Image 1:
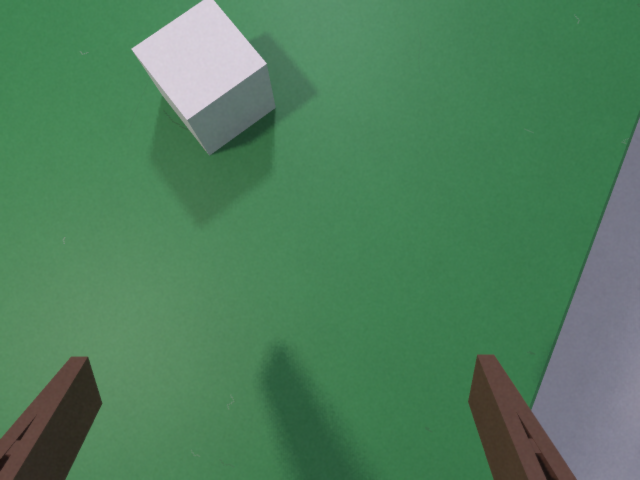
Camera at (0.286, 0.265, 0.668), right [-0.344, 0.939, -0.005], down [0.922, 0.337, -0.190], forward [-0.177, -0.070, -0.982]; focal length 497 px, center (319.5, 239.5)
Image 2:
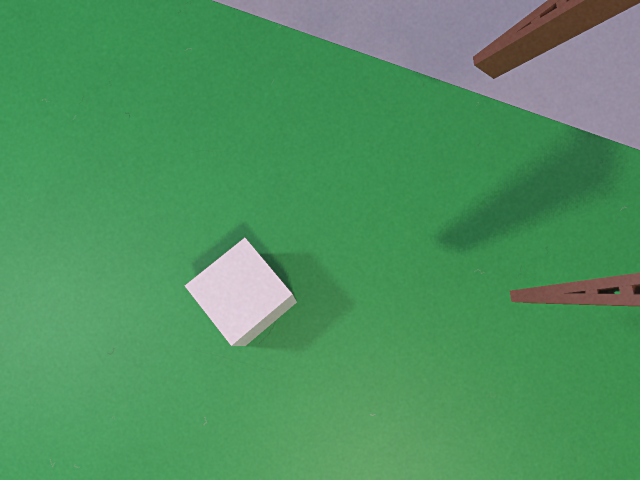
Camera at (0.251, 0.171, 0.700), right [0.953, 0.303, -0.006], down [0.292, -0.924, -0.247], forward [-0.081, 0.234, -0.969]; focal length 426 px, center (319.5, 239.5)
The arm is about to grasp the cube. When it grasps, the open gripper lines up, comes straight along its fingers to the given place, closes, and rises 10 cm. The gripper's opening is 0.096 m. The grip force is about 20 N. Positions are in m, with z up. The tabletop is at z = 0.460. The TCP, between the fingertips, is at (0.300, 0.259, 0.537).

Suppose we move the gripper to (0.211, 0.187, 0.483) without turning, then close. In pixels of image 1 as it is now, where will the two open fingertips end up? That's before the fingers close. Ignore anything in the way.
(86, 92) and (324, 90)

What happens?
It's held firmly, and lifts cleanly.

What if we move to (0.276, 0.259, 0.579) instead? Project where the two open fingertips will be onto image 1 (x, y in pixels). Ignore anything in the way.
(47, 270) and (580, 267)
